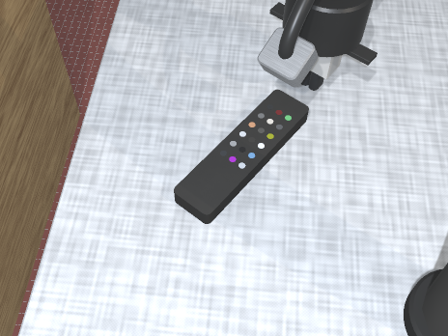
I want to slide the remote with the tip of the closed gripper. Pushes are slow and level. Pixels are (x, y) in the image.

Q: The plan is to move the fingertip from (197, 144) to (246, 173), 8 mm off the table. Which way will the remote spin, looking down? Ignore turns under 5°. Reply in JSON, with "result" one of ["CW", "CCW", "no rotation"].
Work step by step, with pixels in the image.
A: In the image, it goes mostly right.
The center of mass is at (244, 152).
The push's line passes below the center of mass.
Pushing right, below the center of mass, turns it counterclockwise.
Answer: {"result": "CCW"}
